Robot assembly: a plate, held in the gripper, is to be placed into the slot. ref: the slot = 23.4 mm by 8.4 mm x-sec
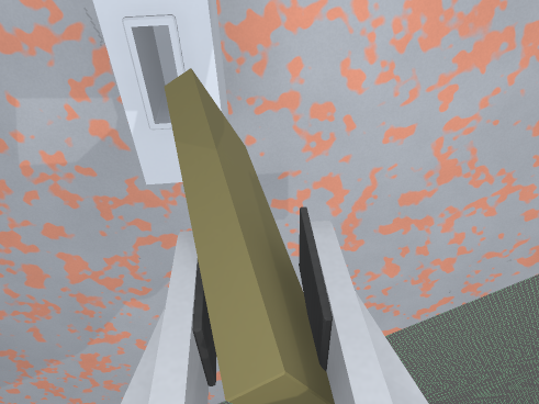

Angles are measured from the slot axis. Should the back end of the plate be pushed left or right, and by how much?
Left, 11°

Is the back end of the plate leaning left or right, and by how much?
Right, 11°

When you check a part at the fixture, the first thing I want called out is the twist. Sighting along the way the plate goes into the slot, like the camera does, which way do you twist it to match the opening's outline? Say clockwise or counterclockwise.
clockwise

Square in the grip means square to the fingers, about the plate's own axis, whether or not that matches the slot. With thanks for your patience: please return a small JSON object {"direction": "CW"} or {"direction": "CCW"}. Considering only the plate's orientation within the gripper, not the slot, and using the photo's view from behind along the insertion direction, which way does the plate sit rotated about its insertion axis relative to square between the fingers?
{"direction": "CCW"}

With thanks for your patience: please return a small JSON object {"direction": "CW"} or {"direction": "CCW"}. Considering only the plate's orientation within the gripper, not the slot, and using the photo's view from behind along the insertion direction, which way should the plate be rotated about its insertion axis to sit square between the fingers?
{"direction": "CW"}

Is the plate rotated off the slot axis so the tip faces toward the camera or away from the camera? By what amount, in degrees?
1° toward
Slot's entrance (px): [160, 78]
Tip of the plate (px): [208, 118]
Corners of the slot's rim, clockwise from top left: [131, 26], [168, 25], [186, 122], [154, 124]
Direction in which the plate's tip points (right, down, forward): [-0.26, -0.72, 0.64]
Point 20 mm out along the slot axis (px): [149, 113]
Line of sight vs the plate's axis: 30°
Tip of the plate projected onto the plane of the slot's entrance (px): [211, 80]
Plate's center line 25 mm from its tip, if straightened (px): [203, 183]
